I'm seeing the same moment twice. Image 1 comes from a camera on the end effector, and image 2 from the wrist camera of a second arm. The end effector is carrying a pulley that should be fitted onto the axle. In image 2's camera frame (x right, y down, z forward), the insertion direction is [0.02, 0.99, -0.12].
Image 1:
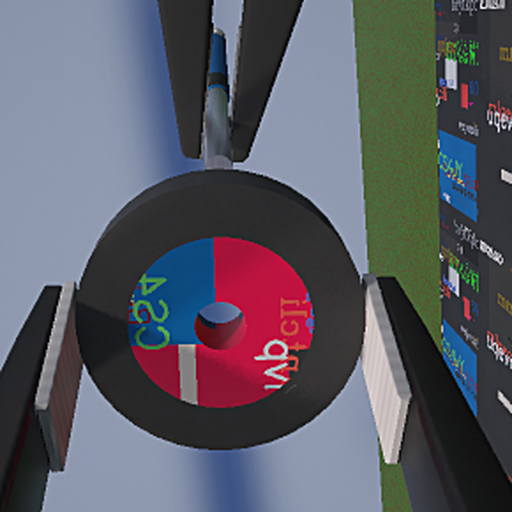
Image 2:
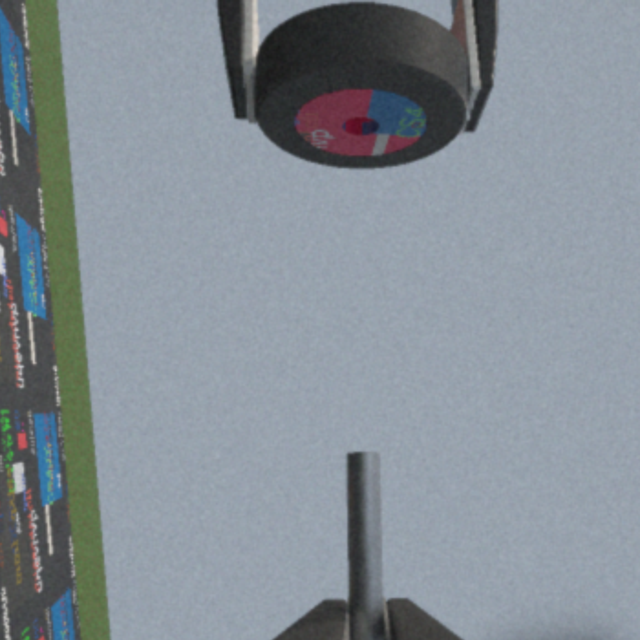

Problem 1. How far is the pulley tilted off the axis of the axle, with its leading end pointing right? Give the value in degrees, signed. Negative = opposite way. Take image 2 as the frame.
-1

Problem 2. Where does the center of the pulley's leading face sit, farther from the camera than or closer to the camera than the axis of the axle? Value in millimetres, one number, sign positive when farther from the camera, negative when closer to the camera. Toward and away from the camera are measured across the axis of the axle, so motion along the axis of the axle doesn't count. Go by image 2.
-4.1

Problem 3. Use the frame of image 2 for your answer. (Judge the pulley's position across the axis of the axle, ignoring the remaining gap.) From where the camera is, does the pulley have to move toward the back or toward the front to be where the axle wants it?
back

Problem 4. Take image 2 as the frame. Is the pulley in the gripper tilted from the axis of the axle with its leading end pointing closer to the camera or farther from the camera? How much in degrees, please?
9° farther

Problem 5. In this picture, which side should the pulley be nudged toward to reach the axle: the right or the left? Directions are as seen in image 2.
It should be nudged toward the left.

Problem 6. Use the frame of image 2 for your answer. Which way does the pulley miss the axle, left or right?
right

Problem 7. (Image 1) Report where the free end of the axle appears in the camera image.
(218, 168)

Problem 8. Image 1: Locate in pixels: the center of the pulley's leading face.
(219, 300)

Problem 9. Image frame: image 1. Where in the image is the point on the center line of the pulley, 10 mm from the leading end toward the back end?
(220, 324)

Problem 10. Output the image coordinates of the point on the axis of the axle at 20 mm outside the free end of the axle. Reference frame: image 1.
(219, 200)

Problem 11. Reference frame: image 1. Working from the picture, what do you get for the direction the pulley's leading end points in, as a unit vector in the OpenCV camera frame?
[0.00, -0.37, 0.93]

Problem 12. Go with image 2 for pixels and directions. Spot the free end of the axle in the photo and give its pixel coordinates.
(363, 453)

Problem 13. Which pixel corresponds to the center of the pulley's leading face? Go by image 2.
(361, 126)

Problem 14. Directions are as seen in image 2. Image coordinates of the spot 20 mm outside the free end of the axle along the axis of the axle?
(361, 361)

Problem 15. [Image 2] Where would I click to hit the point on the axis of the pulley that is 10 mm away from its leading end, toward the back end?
(361, 80)

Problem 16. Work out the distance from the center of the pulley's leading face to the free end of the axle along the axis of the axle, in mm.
72.1

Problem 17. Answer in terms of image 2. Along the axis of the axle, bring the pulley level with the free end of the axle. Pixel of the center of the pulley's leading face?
(368, 451)

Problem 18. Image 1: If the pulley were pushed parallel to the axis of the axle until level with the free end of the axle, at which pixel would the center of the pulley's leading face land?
(216, 153)

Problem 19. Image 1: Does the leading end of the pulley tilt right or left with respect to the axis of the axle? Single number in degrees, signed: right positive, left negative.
0
